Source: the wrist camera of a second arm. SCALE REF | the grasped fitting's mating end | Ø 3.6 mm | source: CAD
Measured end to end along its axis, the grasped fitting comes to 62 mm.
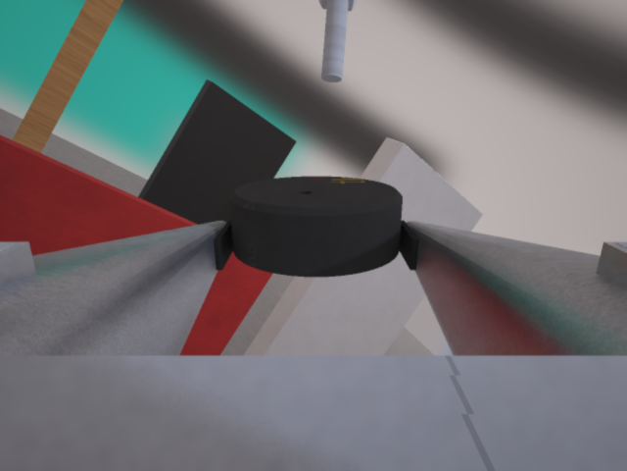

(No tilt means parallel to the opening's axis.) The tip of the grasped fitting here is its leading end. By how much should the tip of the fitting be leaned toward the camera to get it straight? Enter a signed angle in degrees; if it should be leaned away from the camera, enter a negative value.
-16°
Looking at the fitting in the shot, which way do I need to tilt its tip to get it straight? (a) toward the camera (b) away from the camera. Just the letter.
b
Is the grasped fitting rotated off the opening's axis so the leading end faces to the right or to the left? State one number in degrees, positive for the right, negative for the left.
-5
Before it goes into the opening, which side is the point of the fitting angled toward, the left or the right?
It's angled toward the left.
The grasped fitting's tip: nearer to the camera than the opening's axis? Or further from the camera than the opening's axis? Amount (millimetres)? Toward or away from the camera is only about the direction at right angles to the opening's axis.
29.5 mm nearer
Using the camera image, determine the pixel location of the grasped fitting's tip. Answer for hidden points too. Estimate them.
(331, 78)
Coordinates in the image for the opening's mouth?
(304, 192)
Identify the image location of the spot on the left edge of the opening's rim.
(296, 192)
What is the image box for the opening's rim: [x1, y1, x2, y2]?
[296, 191, 312, 194]
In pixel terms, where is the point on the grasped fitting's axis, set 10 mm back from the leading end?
(336, 19)
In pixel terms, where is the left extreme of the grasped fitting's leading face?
(321, 78)
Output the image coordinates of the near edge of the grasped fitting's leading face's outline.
(332, 75)
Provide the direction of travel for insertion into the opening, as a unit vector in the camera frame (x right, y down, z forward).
[0.00, 0.95, 0.31]
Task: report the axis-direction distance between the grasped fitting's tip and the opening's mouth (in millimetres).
25.6
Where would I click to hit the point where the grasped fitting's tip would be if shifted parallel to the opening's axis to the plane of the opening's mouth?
(330, 223)
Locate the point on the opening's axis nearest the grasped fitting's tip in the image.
(303, 87)
